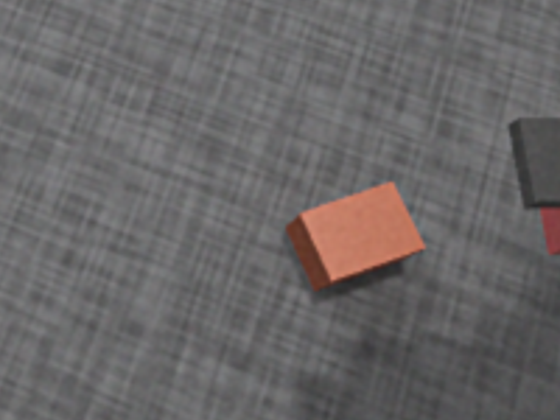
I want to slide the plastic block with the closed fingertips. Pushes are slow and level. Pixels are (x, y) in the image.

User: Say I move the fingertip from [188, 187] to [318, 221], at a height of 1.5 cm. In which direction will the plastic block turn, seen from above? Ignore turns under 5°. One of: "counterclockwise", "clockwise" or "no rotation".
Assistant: no rotation

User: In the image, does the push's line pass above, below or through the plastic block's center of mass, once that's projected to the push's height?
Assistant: Through it

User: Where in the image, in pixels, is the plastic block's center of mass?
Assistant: [352, 237]
